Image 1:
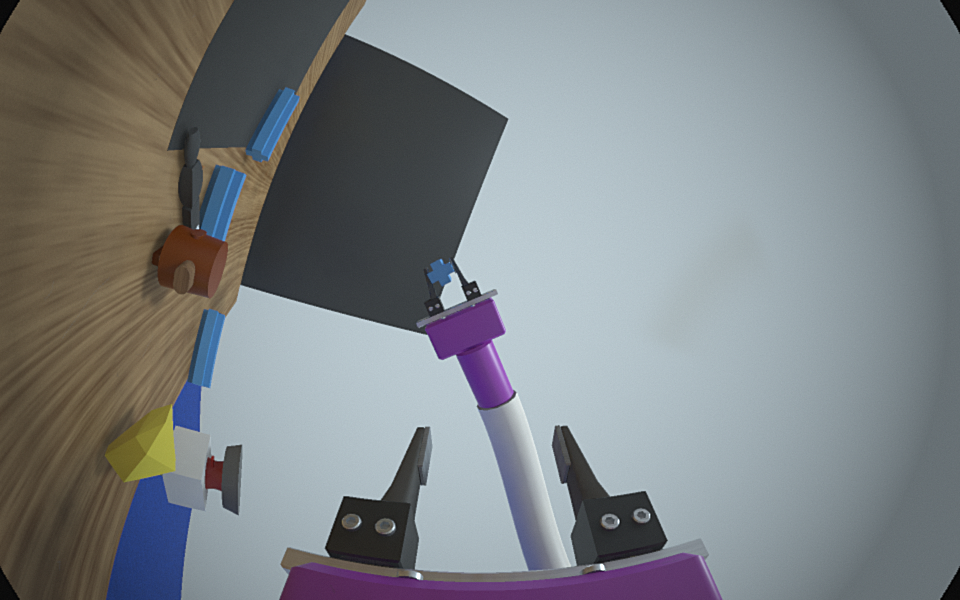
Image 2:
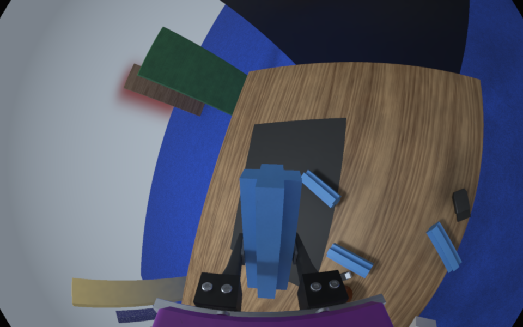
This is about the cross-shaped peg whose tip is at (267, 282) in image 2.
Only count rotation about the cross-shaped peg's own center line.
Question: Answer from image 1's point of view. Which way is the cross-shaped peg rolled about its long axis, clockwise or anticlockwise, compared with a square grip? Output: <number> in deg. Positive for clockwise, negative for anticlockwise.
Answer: -5
